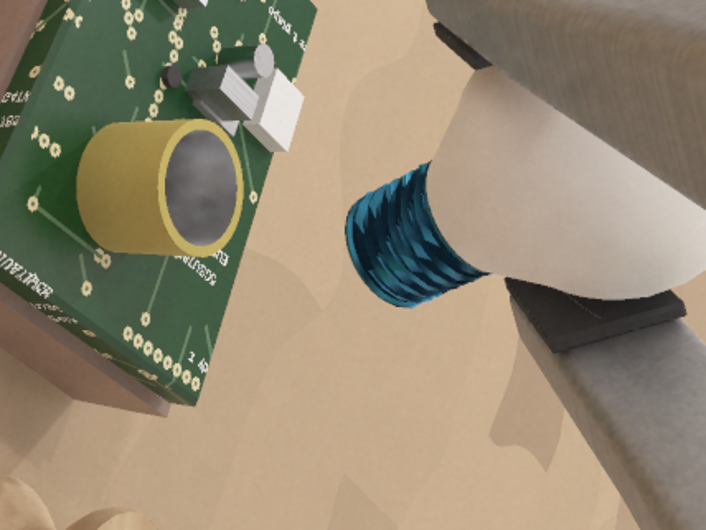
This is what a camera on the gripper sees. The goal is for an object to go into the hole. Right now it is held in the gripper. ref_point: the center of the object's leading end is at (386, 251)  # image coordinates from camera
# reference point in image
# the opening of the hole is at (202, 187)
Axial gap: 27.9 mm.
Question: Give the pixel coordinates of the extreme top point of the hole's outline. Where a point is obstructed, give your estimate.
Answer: (202, 129)
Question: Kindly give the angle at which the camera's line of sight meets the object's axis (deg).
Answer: 49
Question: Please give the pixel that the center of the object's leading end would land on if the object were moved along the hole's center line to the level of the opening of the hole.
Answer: (203, 242)
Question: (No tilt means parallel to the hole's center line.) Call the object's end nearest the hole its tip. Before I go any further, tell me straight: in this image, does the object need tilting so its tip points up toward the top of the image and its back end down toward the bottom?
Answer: Yes
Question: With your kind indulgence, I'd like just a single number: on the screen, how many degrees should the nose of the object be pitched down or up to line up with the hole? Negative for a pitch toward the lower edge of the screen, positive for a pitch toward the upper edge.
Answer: +20°
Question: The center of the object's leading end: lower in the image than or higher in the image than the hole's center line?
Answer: Lower
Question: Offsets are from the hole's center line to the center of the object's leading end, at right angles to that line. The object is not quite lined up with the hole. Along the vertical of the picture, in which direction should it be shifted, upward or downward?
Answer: Upward
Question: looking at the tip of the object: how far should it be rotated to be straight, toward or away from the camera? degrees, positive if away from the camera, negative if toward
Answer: -12°
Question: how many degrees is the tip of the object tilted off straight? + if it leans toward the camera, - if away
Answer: -12°
